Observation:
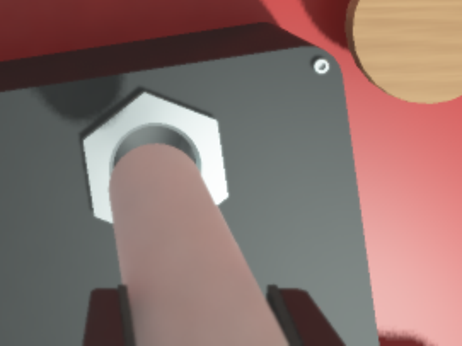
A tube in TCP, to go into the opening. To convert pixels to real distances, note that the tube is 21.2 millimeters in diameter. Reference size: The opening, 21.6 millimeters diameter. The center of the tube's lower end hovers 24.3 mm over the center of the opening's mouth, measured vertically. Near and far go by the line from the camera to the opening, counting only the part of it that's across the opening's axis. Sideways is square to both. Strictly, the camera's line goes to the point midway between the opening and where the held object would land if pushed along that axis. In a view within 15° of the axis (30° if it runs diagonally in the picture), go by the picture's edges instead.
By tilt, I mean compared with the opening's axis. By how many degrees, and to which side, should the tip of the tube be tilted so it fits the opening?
2° to the left

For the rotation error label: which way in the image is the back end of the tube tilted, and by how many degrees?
Left, 2°

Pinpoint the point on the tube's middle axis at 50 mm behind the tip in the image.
(197, 318)

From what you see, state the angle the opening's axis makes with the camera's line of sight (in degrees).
22°

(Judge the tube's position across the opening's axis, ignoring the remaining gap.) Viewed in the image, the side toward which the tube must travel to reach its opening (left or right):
Right

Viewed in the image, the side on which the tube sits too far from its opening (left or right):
Left

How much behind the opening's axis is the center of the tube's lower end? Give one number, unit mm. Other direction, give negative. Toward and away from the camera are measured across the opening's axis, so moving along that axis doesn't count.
-5

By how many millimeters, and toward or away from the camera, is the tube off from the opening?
5 mm toward the camera.

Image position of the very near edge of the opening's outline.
(139, 130)

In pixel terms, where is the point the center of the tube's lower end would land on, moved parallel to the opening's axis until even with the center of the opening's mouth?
(140, 153)

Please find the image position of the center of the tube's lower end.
(156, 190)

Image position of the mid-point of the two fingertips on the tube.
(195, 306)

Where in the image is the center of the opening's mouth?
(155, 168)
